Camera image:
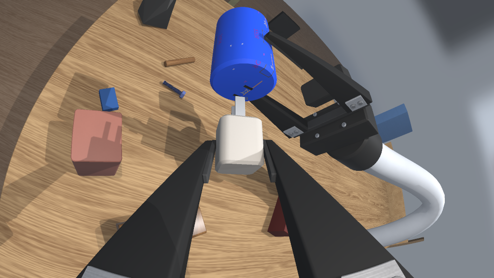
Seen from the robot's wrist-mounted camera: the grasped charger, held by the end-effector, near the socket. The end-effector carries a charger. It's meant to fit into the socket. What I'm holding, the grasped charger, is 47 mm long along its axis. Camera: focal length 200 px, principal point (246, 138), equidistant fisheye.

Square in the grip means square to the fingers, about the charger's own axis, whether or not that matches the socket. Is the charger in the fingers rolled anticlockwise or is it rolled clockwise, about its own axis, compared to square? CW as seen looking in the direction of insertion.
clockwise
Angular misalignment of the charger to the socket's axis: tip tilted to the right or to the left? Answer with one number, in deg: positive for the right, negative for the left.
0
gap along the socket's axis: 9.0 mm
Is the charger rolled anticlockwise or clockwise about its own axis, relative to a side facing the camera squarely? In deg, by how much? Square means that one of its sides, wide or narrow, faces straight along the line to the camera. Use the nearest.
13° clockwise
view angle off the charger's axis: 56°
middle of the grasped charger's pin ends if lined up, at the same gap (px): (242, 102)
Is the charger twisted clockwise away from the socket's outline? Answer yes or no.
No
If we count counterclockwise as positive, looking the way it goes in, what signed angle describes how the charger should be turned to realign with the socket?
-24°
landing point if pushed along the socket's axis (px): (237, 91)
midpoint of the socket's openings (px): (242, 92)
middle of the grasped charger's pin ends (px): (237, 101)
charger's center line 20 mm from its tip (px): (237, 128)
